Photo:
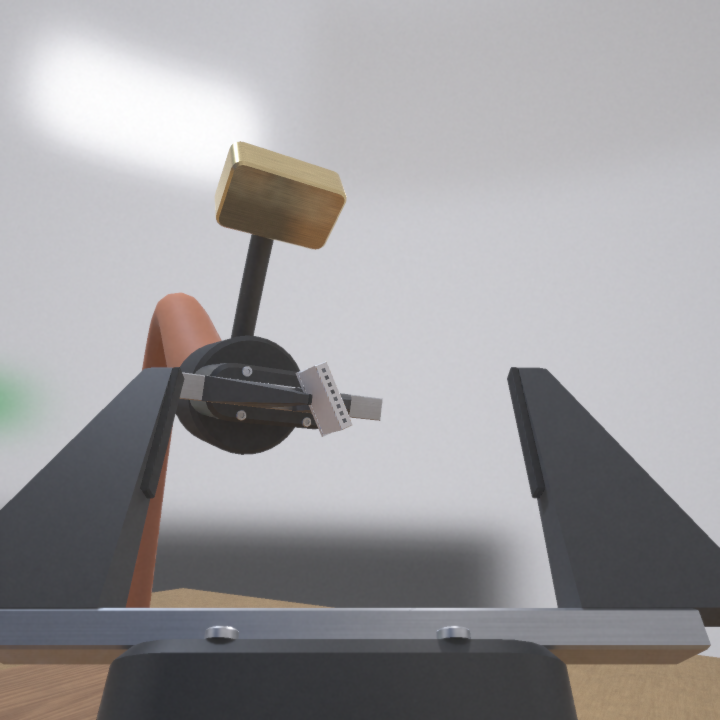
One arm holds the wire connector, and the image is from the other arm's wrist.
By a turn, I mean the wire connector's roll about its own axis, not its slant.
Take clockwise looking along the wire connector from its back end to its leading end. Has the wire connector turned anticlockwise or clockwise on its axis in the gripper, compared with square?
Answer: Clockwise
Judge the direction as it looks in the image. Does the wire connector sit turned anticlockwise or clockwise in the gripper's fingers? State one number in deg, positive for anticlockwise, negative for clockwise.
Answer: 28
